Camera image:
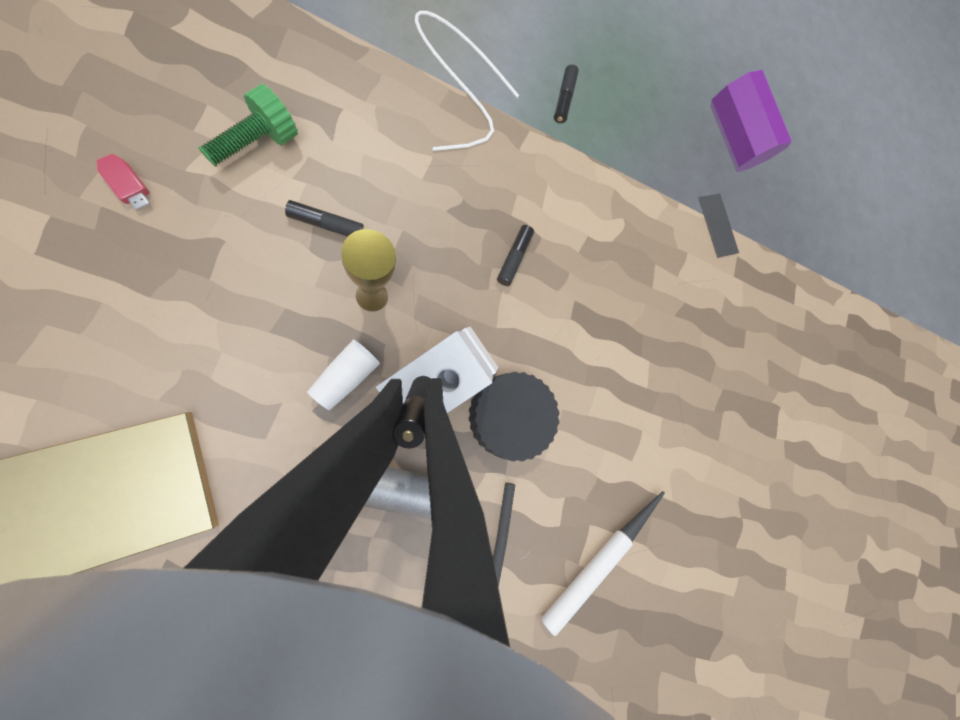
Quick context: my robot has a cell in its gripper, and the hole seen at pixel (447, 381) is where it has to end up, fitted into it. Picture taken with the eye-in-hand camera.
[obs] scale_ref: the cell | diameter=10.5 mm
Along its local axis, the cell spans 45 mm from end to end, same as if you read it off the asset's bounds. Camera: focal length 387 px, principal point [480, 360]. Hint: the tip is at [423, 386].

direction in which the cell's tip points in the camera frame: [-0.03, -0.29, 0.96]

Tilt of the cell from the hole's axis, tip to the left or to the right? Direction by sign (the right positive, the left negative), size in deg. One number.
-4

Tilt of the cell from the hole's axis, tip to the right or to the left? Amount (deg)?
4° left
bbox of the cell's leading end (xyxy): [412, 375, 435, 397]

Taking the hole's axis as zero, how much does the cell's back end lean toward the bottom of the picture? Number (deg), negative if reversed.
+13

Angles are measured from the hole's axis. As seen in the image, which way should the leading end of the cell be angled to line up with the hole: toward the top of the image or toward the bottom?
bottom
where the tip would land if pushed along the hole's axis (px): [431, 380]
